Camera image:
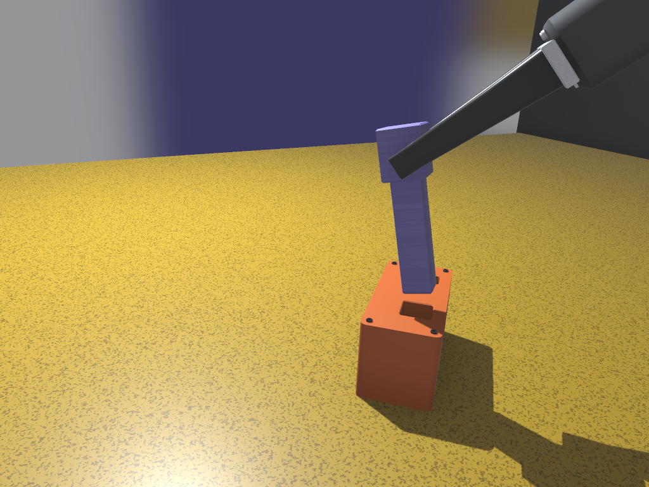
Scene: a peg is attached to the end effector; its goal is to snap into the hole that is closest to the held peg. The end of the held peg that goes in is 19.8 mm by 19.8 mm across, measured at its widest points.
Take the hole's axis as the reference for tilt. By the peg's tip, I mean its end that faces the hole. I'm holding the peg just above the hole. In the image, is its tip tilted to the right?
Yes
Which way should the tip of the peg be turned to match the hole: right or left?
Left
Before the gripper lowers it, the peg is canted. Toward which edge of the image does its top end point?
Left
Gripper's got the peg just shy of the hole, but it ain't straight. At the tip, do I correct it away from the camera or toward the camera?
Away
